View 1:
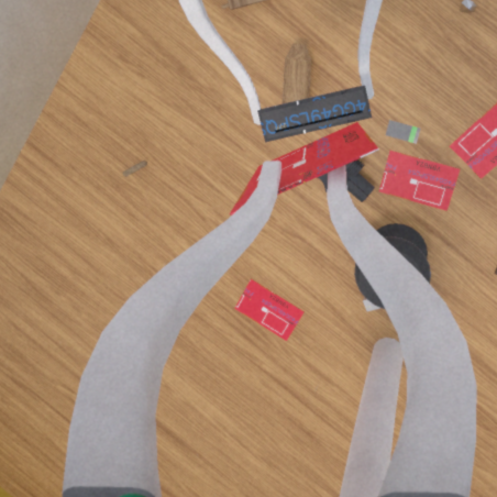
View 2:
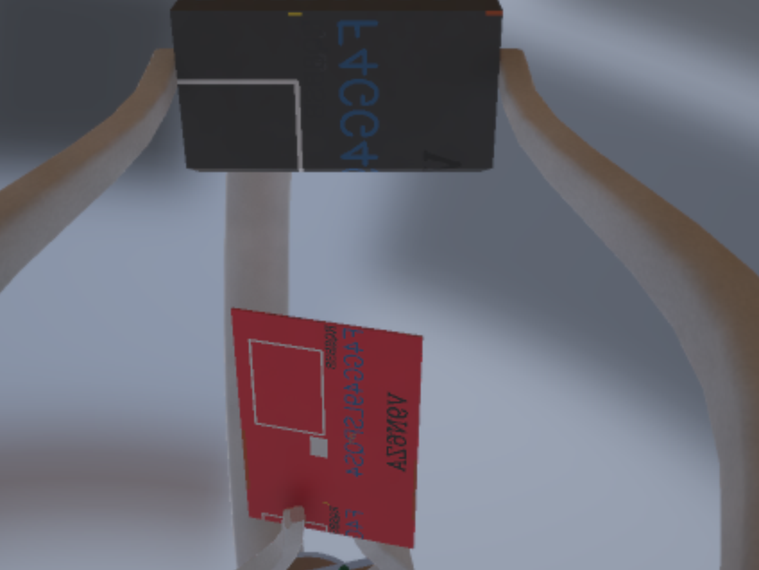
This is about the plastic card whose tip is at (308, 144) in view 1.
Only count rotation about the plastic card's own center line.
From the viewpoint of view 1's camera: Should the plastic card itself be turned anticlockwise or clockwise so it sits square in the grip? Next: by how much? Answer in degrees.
Clockwise, 26°
